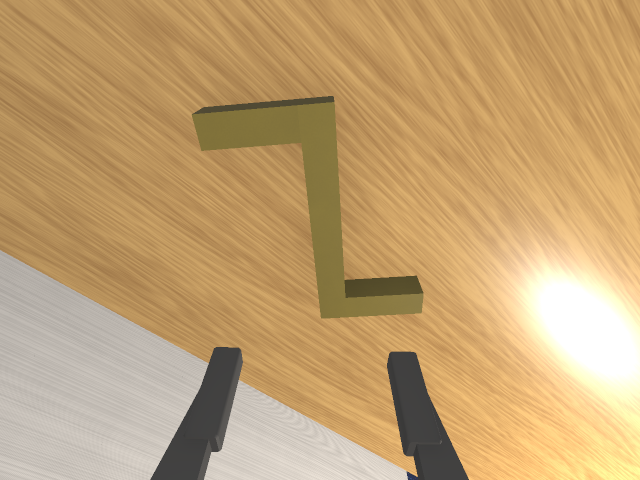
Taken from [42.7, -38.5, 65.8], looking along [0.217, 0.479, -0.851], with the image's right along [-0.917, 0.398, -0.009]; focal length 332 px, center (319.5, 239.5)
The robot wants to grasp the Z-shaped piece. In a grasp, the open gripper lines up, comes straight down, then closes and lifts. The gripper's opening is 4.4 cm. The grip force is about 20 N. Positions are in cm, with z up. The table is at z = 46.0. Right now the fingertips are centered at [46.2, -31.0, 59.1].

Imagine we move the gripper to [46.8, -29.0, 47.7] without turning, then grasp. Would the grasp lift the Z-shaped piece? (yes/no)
yes
